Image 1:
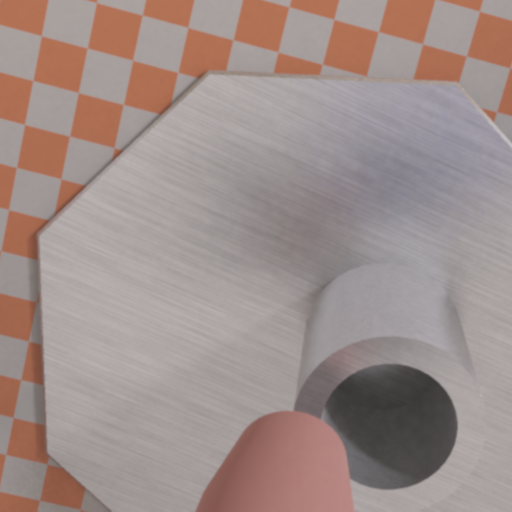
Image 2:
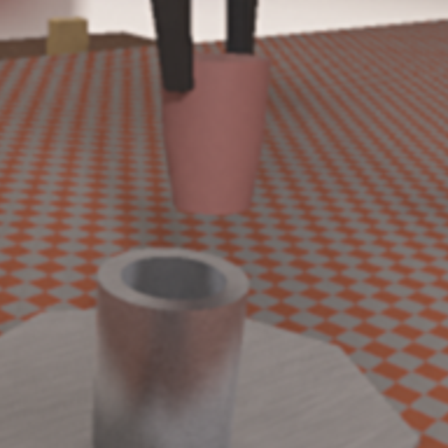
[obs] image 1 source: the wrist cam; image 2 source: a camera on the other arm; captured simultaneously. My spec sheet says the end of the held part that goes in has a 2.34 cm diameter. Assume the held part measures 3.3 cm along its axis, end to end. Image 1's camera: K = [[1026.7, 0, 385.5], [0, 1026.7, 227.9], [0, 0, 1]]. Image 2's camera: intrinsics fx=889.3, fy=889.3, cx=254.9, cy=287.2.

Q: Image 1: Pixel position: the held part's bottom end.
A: (290, 459)

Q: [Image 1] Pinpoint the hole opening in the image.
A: (389, 427)

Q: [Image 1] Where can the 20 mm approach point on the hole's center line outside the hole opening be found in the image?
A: (393, 485)

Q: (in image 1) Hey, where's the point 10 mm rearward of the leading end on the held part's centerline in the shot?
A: (282, 496)

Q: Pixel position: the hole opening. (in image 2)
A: (174, 277)

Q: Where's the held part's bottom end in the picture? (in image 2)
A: (212, 204)

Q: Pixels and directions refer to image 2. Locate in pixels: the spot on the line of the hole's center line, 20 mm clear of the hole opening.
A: (180, 192)

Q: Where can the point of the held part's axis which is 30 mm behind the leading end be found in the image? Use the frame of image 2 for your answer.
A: (214, 73)

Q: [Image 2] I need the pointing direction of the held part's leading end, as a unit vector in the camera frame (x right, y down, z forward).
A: [-0.04, 0.95, 0.32]

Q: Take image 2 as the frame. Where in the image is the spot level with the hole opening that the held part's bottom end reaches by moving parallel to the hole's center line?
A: (207, 255)

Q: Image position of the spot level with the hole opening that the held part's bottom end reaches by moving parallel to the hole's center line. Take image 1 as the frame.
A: (295, 425)

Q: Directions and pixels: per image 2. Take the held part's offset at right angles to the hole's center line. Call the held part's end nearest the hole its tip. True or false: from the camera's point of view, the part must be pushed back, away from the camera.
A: False

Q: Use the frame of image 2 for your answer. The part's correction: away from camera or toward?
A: Toward the camera.

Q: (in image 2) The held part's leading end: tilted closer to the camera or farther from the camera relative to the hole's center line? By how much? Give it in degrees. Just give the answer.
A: Closer, 6°

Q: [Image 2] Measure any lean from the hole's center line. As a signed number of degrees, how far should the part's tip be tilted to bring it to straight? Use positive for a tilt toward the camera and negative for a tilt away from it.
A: -6°
